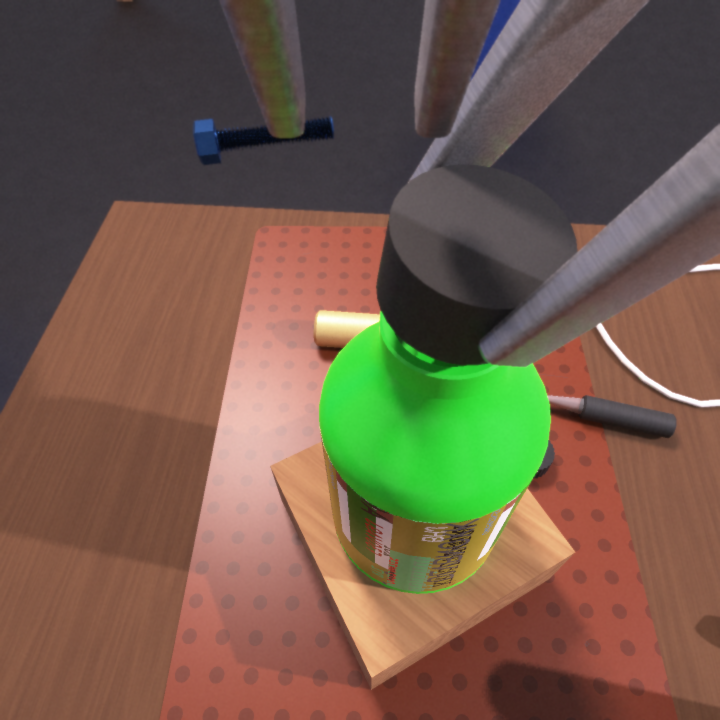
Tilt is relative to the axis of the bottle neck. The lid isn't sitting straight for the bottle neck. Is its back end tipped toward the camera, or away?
Toward

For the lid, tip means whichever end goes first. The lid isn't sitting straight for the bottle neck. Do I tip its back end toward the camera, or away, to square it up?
Away

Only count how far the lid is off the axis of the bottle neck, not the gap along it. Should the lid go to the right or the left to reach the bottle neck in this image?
The left

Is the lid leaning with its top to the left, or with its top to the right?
Top to the right

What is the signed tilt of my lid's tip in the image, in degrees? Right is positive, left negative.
-7°

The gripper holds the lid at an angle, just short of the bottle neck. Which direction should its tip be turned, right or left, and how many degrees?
Right, 7 degrees
